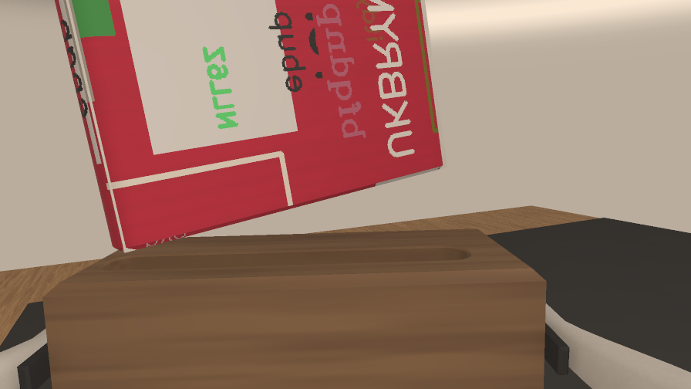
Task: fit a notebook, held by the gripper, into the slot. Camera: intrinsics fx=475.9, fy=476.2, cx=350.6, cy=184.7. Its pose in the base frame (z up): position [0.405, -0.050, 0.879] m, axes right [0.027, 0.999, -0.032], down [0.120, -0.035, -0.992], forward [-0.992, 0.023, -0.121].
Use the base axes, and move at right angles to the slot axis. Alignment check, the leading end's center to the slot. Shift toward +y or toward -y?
-y

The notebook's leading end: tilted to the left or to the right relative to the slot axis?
right

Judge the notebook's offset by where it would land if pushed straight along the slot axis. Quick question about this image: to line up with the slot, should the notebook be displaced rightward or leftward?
It should be displaced leftward.

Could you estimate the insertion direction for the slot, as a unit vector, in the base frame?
[0.00, -0.01, -1.00]

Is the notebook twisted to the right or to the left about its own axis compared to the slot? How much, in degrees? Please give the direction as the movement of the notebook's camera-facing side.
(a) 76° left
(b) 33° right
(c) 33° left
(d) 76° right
b

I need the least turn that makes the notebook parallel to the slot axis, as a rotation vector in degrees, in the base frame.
[-8, -1, 0]
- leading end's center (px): [308, 200]
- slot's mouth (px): [289, 257]
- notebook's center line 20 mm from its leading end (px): [291, 107]
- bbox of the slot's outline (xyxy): [103, 246, 469, 269]
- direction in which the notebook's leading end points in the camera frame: [0.16, 0.98, 0.13]
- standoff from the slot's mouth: 12 mm
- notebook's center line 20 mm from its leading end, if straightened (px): [305, 106]
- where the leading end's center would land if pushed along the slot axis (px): [310, 256]
